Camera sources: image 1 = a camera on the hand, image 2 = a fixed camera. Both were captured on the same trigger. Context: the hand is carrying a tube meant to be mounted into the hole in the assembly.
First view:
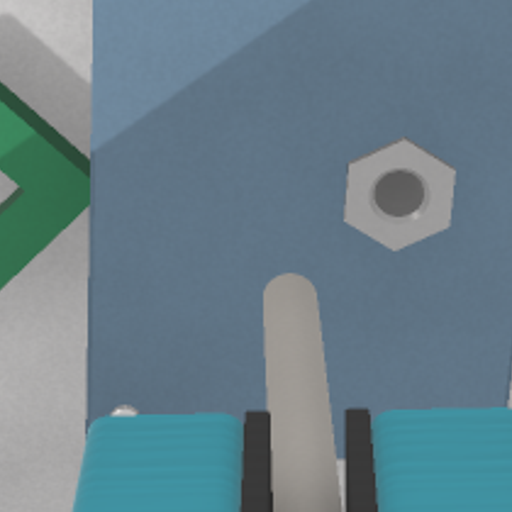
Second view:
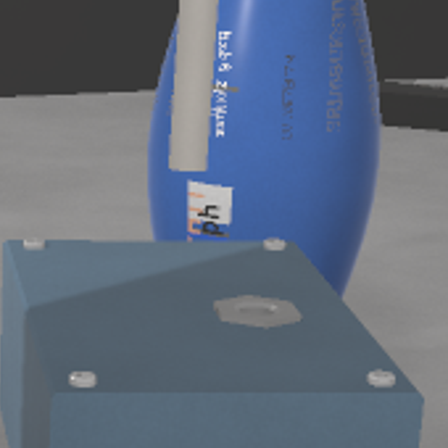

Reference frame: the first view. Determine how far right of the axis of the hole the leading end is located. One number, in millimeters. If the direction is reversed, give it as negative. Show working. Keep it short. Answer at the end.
Leading end at (289, 298), hole at (399, 196)
Gap along the axis ≈ 25.3 mm
Pushed straight in, it lands at (289, 207)
Its miss has a component of 110.4 px left
Scale that way ≈ 7.66 px/mm
Offset = 110.4 / 7.66 = 14.4 mm
=> -14.4
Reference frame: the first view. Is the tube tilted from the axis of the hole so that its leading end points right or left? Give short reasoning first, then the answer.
Leading end at (289, 298)
30 mm back along its center line: (299, 415)
If it were straight, that would be at (290, 438)
The difference has a component of 11.0 px right
At about 9.94 px/mm, that's 11.0 / 9.94 = 1.1 mm
Its rear end leans asin(1.1 / 30) = 2° that way, so its leading end points left
=> left
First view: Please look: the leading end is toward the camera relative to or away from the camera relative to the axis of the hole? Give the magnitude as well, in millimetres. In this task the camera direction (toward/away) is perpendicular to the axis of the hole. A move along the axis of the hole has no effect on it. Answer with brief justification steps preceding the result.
The first view: leading end at (289, 298), hole at (399, 196)
The second view: leading end at (187, 168), hole at (257, 308)
Let g be the gap along the axis, d the offset away from the first view's camera, and s the offset to the right in the first view
s ≈ -14.4 mm
In the first view it looks 10.0 mm out along the axis: 0.42 g + 0.91 d + 0.07 s = 10.0
In the second view it looks 22.6 mm out along the axis: 0.96 g - 0.27 d + 0.1 s = 22.6
Solving: g = 25.2 mm, d = 0.5 mm
=> 0.5 mm away
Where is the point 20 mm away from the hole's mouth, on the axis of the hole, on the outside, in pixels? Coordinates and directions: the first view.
(409, 265)
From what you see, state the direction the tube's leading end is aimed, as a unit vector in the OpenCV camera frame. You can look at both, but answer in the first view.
[-0.05, -0.30, 0.95]
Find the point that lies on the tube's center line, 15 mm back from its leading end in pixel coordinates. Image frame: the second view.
(193, 78)
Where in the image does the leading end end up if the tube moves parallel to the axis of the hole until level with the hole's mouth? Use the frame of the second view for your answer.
(178, 312)
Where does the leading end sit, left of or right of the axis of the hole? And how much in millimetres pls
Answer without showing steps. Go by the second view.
13.4 mm left
